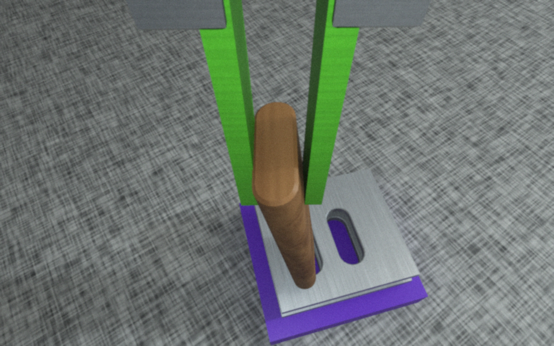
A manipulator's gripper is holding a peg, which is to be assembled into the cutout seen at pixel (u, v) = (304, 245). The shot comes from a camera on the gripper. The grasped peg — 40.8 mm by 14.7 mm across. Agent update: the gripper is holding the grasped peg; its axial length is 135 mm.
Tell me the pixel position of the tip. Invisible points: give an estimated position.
(303,258)
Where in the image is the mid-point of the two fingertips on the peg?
(281,185)
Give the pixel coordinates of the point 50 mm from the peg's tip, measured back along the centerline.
(297,233)
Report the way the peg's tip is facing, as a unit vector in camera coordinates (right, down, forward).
[0.13, 0.47, 0.87]
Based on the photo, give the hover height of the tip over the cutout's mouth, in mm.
9.3 mm
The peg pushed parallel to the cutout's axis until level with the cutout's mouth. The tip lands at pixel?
(303,262)
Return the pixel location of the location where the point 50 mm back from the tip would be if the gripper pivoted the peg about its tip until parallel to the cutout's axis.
(308,229)
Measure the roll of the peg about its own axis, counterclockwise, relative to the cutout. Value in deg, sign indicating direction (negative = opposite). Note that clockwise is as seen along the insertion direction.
-14
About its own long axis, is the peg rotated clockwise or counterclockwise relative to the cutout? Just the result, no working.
Clockwise
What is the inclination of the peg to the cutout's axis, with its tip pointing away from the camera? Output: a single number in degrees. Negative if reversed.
+4
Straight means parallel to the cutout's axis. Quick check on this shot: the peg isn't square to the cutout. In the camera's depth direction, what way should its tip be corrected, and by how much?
Toward the camera, 4°
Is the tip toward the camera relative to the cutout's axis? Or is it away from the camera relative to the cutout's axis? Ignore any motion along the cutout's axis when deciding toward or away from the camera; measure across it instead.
Toward
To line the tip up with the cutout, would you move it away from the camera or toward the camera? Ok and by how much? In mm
Away, 12.7 mm
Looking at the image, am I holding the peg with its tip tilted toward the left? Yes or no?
No
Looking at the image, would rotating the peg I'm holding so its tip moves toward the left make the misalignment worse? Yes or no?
No
